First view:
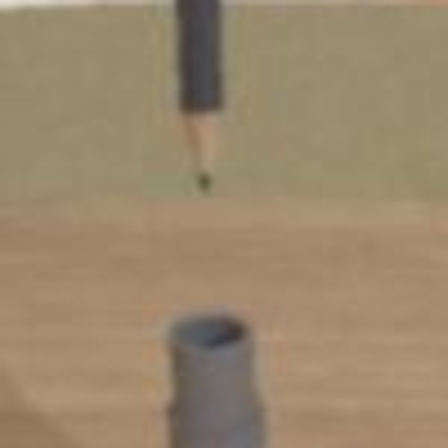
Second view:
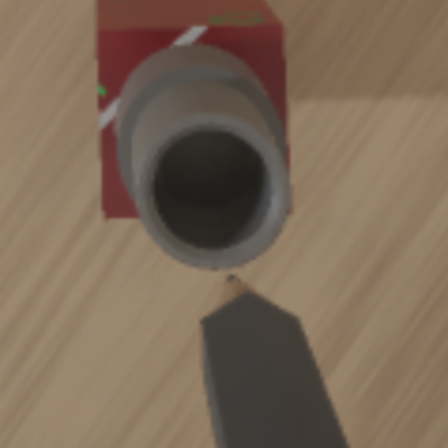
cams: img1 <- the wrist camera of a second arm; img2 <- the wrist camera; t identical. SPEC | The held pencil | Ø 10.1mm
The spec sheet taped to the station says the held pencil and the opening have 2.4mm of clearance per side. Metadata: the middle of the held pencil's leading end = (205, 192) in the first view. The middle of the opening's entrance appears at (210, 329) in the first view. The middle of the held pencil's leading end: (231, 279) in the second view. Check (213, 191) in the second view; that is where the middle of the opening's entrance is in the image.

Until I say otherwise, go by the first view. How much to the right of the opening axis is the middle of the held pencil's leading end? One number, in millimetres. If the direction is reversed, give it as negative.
0.3
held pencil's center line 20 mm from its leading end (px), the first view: (201, 99)
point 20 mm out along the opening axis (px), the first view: (206, 248)
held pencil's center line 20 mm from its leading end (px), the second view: (252, 354)
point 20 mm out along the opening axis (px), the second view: (226, 240)
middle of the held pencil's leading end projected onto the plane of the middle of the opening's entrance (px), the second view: (207, 191)
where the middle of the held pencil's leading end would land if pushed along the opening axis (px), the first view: (212, 331)
